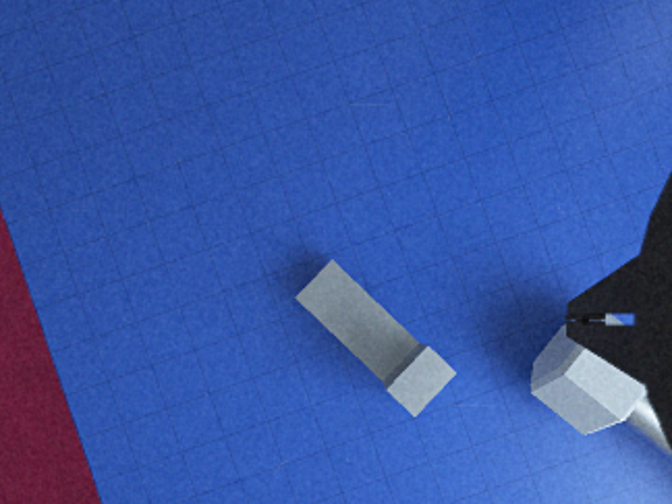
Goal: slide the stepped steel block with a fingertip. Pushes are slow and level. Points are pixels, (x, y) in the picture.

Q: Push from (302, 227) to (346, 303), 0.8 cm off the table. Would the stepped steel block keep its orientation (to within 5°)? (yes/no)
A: yes
